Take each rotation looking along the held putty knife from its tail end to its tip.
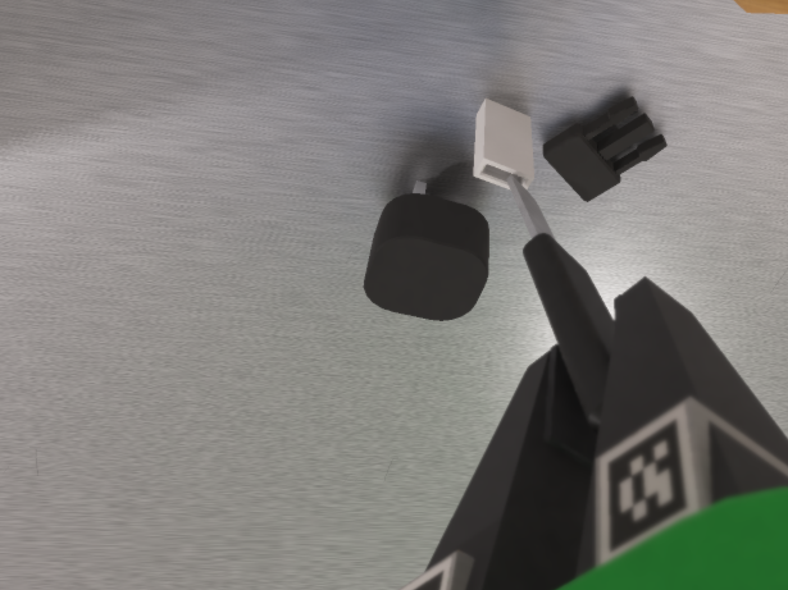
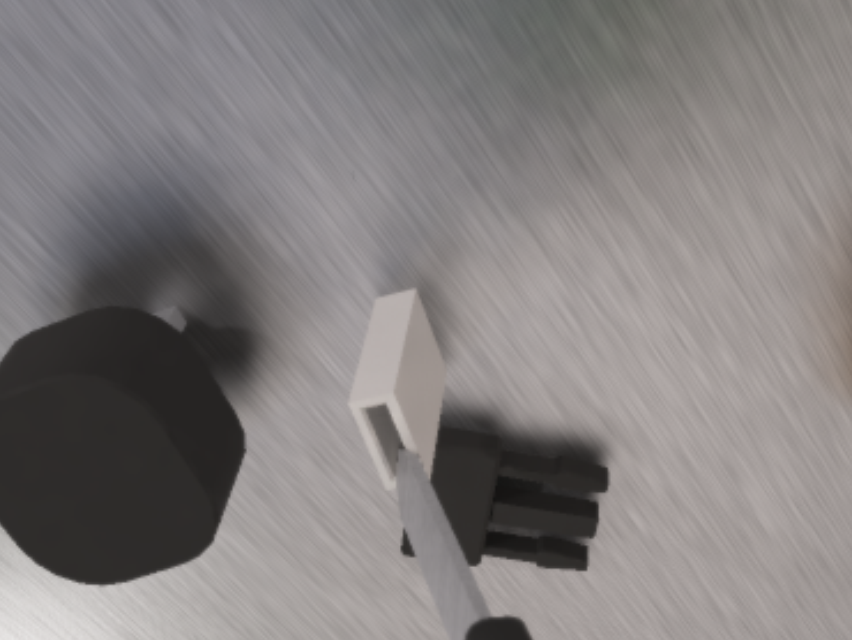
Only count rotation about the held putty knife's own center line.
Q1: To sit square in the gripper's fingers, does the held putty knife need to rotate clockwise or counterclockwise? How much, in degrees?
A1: counterclockwise, 8°
